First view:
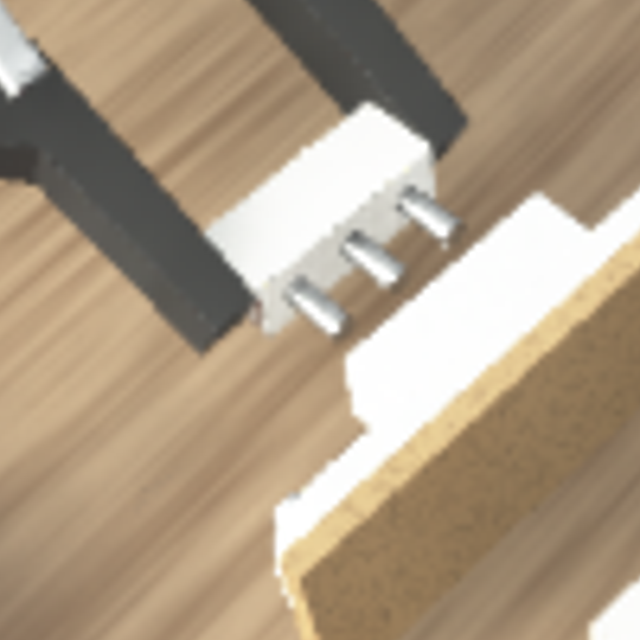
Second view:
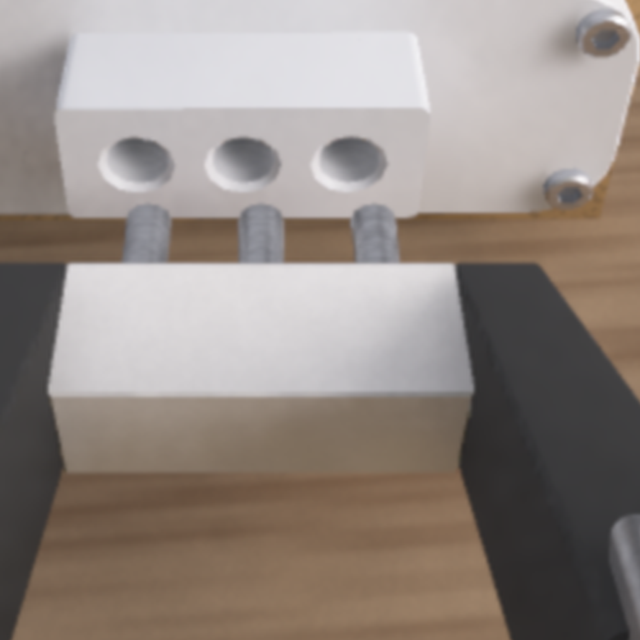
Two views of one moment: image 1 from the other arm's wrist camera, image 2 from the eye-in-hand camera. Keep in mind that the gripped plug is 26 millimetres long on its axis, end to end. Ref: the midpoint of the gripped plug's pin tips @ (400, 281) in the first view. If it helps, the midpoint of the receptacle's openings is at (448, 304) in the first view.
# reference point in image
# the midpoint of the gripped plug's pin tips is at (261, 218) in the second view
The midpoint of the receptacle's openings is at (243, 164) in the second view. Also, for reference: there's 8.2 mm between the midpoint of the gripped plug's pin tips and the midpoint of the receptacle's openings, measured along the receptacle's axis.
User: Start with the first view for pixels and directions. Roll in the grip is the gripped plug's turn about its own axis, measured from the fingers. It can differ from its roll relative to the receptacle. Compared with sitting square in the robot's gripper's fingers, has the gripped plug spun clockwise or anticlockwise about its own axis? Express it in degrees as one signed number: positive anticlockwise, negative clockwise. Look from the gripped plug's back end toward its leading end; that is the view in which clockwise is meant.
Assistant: 0
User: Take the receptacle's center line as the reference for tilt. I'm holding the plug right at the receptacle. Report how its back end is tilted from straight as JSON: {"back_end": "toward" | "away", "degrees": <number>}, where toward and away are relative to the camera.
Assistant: {"back_end": "away", "degrees": 2}
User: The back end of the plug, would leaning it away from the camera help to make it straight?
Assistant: No
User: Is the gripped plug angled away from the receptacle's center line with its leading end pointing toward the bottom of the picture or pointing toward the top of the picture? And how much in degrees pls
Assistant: up, 1 degree
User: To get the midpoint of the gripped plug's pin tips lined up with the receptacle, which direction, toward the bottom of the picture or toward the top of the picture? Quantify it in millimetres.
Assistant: up, 1.9 mm
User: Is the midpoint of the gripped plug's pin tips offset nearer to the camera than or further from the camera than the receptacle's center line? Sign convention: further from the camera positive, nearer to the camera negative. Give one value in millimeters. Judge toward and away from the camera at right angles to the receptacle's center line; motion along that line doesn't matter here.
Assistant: -0.7
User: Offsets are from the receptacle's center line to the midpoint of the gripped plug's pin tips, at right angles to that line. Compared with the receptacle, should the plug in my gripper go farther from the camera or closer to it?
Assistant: It should go farther from the camera.
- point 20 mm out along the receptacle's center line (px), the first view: (357, 231)
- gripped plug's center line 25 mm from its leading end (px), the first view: (292, 197)
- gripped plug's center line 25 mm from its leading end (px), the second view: (261, 427)
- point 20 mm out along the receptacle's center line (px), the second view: (241, 305)
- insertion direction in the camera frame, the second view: [0.00, -0.61, 0.79]
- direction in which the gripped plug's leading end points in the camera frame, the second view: [0.00, -0.65, 0.76]
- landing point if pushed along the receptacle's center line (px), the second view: (260, 165)
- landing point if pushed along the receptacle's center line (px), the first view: (438, 312)
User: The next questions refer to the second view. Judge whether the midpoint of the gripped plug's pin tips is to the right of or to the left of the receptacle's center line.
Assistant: right
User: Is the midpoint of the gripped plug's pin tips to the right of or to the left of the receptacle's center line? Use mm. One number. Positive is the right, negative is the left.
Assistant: 2.0
